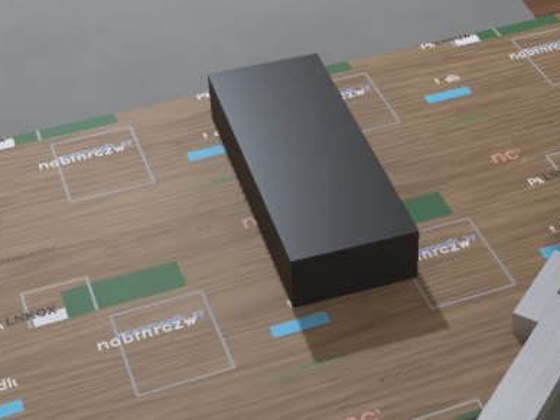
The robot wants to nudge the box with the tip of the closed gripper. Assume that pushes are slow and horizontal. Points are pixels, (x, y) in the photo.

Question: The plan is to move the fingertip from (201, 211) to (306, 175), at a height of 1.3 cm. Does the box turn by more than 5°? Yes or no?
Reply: No
